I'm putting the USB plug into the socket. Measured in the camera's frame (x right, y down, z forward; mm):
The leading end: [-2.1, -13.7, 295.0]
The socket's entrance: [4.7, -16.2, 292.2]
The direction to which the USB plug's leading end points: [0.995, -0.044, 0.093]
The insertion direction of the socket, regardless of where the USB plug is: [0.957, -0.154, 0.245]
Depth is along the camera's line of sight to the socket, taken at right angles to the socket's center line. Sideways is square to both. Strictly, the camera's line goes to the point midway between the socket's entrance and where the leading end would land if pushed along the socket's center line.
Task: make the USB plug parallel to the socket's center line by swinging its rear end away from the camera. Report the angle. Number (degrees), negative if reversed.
-9
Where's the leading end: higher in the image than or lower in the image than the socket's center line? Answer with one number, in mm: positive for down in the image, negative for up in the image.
1.6
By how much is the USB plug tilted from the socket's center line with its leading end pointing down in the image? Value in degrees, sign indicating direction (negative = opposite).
6
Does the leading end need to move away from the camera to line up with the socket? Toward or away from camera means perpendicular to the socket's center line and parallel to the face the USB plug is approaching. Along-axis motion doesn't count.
no
